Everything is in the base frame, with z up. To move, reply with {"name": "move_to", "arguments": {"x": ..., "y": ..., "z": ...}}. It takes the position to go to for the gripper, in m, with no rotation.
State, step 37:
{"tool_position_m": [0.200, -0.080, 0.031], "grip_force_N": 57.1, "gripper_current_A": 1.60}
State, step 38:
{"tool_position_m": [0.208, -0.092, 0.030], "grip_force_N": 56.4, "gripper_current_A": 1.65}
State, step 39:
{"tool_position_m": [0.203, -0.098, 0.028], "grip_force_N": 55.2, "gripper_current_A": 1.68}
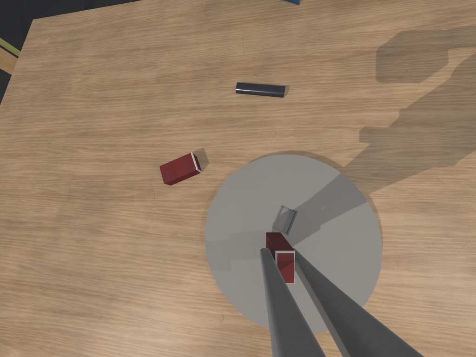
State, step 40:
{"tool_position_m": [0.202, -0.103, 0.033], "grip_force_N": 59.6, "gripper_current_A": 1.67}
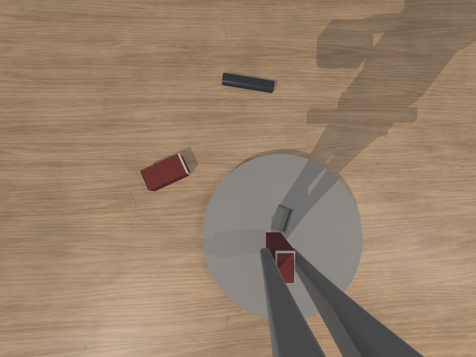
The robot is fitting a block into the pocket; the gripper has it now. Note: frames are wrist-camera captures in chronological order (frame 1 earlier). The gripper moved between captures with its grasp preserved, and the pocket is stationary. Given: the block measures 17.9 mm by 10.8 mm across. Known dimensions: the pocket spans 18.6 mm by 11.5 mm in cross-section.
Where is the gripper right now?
[0.202, -0.103, 0.033]
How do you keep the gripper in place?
{"name": "move_to", "arguments": {"x": 0.202, "y": -0.103, "z": 0.033}}
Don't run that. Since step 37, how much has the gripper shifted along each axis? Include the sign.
[0.002, -0.023, 0.002]
